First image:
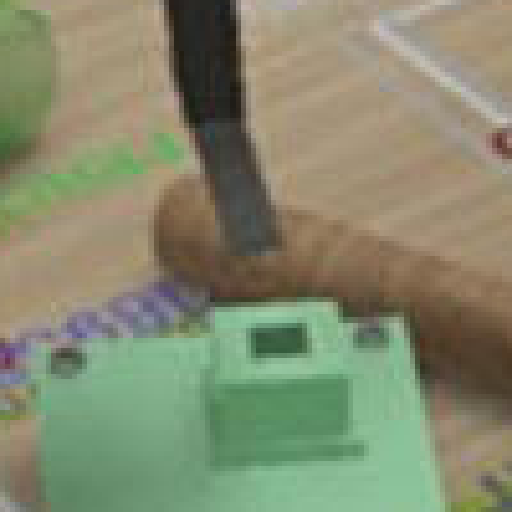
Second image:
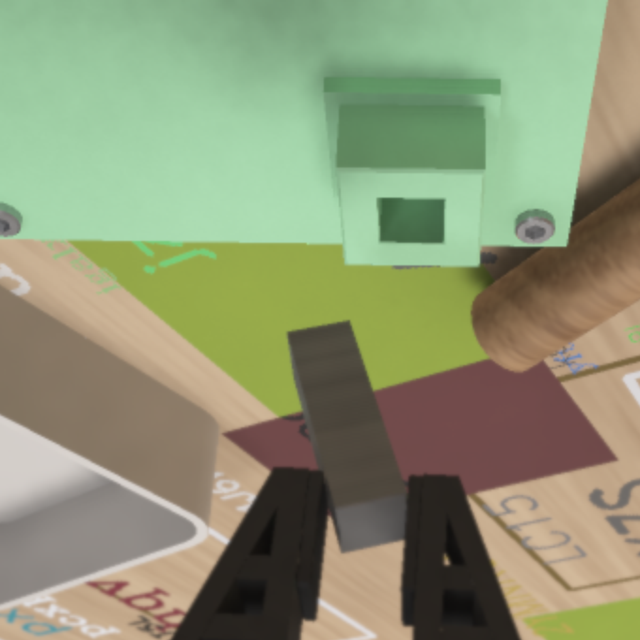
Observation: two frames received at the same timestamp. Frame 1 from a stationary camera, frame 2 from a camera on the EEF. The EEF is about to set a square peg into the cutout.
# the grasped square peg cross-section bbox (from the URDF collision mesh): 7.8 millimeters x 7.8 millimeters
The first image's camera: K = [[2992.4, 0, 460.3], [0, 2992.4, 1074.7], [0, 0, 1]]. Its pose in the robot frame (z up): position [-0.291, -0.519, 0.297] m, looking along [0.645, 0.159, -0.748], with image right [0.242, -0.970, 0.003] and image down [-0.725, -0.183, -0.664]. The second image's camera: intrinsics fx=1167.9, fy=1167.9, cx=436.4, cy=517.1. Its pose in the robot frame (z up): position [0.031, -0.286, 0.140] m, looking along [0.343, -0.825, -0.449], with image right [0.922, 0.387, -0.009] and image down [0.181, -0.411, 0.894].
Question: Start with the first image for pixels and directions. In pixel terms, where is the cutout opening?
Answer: [278, 340]

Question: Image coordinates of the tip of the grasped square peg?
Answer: [257, 248]

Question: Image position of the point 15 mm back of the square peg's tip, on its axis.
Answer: [224, 146]

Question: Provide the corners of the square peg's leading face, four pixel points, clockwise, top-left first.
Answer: [230, 247], [281, 231], [284, 248], [232, 264]

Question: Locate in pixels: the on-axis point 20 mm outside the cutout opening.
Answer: [273, 224]

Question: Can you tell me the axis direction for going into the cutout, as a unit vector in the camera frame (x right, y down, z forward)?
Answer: [0.00, 0.66, 0.75]

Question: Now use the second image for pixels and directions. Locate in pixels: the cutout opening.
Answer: [411, 221]

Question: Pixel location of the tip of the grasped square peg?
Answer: [320, 349]

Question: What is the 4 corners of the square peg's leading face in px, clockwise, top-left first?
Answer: [286, 330], [349, 318], [354, 366], [293, 378]

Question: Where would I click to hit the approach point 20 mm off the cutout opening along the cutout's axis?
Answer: [408, 344]

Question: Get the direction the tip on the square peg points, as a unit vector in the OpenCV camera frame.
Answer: [-0.26, -0.74, 0.63]

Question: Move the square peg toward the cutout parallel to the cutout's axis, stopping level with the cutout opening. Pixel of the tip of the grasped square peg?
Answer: [330, 204]

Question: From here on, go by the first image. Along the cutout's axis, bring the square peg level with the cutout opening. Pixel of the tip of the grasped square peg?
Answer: [264, 383]

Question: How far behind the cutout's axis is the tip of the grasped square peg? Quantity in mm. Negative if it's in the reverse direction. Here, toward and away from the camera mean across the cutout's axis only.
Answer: -10.9

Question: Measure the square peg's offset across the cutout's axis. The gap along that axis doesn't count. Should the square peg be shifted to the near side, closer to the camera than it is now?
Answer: No

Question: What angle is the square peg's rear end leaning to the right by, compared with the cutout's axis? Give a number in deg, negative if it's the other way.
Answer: -14.6

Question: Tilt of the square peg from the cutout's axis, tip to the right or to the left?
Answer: Right

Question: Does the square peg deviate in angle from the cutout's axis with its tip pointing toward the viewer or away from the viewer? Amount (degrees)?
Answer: Toward, 14.7°

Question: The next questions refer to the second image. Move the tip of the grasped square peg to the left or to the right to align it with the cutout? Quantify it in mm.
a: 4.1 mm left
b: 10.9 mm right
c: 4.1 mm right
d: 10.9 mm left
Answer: b

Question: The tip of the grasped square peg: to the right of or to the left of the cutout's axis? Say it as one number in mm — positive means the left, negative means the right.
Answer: 10.9
